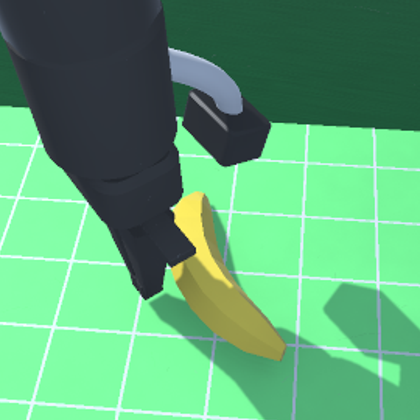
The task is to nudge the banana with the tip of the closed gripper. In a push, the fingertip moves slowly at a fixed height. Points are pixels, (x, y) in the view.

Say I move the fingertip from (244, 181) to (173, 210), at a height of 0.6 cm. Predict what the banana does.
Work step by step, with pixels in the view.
In the view, it goes mostly left.
The center of mass is at (209, 272). Projected to the push's height, it's at (210, 278).
The push's line passes above the center of mass.
Pushing left, above the center of mass, turns it counterclockwise.
Answer: It slides, and turns counterclockwise by about 20° (seen from above).
